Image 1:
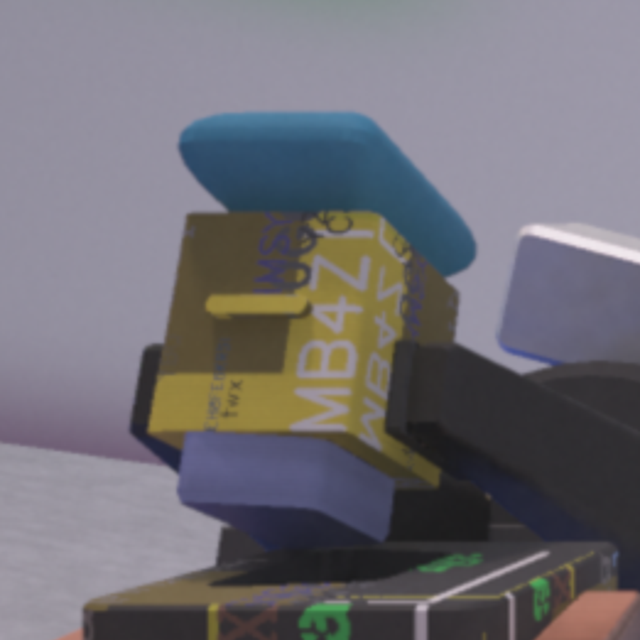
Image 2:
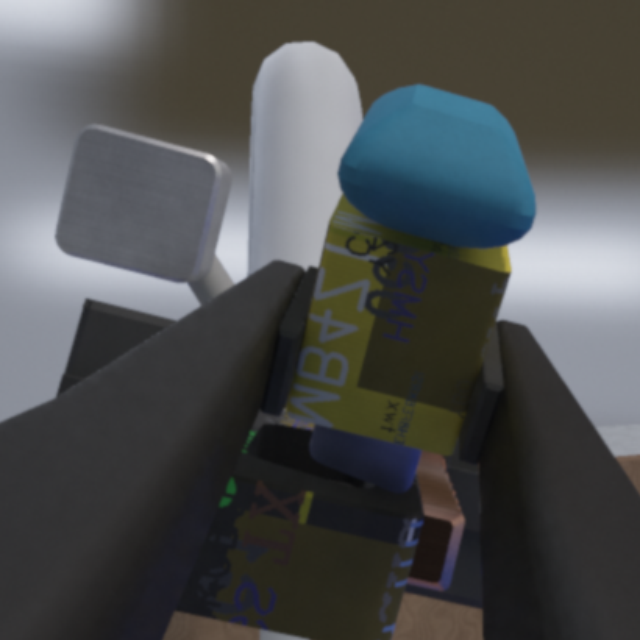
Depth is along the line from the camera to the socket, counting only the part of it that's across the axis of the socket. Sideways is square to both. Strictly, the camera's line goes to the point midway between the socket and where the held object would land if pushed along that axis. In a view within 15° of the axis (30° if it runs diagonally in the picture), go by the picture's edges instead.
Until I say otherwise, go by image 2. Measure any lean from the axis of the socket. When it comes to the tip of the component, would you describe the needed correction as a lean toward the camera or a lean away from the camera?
Toward

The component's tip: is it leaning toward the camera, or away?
away

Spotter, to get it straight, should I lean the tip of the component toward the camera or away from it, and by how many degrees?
Toward the camera, 19°

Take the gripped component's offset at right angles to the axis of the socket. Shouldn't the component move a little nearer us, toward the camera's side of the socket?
No

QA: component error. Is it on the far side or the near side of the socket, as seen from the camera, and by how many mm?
Near side, 1.3 mm

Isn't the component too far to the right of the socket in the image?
Yes

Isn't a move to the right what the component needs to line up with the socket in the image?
No
